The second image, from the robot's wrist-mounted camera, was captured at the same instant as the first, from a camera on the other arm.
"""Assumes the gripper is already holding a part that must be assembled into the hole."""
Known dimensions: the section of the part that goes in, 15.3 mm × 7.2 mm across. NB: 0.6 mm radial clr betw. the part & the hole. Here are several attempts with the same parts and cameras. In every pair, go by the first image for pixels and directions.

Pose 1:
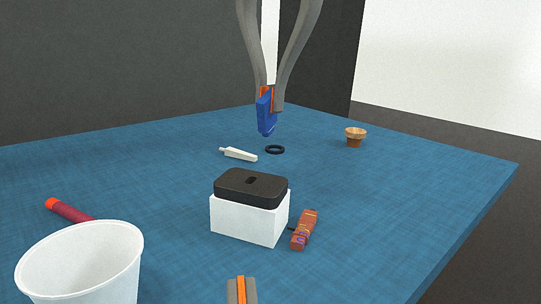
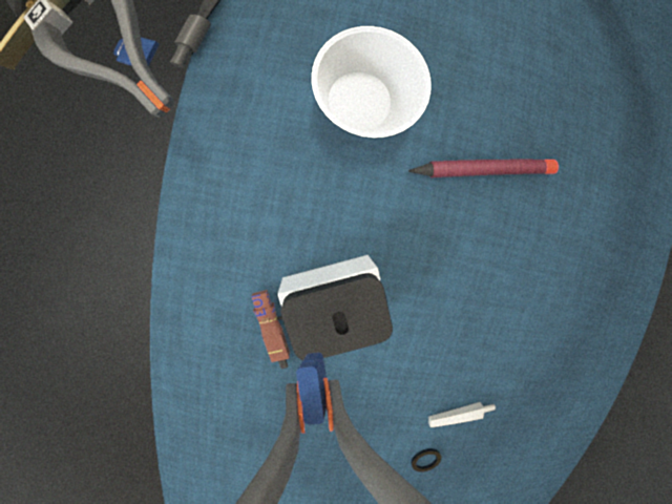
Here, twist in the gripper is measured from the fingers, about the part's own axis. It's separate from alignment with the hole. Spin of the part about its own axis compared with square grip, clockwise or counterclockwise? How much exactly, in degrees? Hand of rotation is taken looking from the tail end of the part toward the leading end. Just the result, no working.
3° counterclockwise

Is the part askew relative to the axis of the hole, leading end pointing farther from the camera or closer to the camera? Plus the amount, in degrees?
18° farther
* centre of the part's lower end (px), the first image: (268, 132)
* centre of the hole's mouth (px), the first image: (250, 180)
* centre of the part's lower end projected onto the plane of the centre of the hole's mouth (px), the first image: (266, 183)
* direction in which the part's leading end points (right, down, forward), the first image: [0.05, 0.76, 0.65]

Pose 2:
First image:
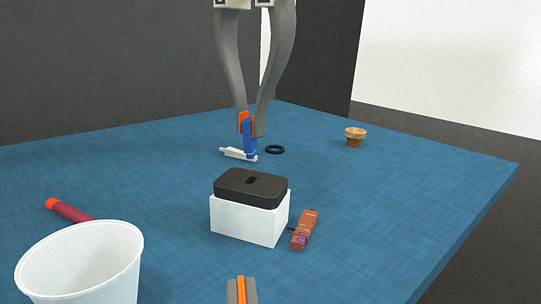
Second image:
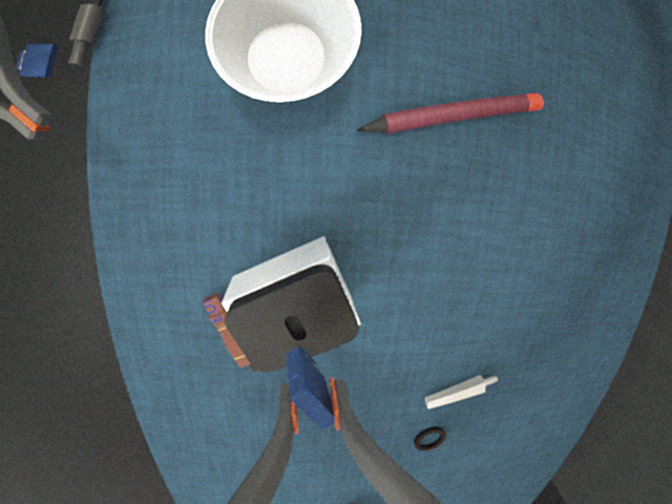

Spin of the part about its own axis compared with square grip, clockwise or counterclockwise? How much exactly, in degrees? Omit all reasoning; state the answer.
29° counterclockwise

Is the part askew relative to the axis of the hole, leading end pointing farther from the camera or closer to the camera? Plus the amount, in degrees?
3° closer
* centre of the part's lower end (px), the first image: (251, 156)
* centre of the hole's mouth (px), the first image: (250, 180)
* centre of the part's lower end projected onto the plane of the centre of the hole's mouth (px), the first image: (250, 177)
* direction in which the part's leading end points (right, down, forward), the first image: [0.04, 0.94, 0.35]

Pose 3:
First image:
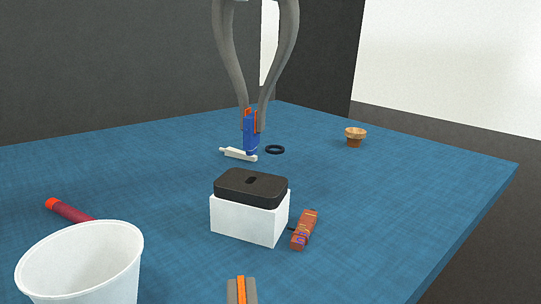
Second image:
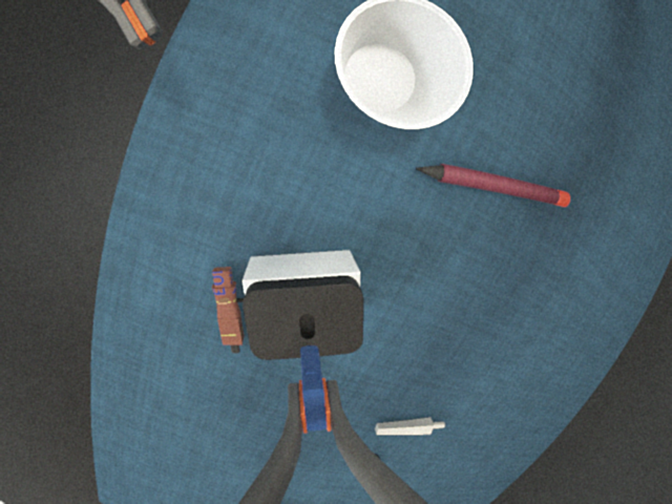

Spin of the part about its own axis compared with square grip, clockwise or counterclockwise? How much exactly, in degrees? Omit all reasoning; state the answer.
0°

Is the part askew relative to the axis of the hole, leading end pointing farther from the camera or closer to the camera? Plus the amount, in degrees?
0°
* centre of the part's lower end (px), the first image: (251, 153)
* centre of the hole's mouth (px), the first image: (250, 180)
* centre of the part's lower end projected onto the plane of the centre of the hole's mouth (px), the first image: (250, 180)
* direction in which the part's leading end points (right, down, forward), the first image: [-0.03, 0.92, 0.39]

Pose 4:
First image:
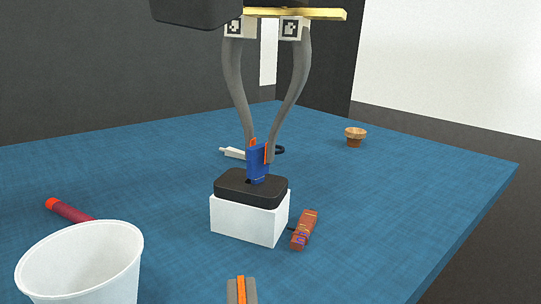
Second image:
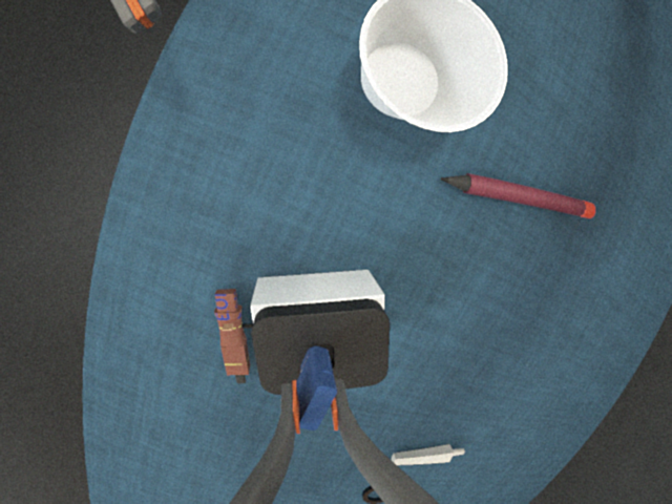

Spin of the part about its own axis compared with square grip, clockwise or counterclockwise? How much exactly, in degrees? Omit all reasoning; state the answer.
25° clockwise

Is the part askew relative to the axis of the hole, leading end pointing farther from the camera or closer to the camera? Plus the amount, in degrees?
0°
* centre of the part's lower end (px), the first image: (257, 181)
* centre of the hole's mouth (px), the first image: (250, 180)
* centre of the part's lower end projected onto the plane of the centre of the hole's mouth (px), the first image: (257, 181)
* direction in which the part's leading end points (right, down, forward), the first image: [-0.02, 0.92, 0.39]
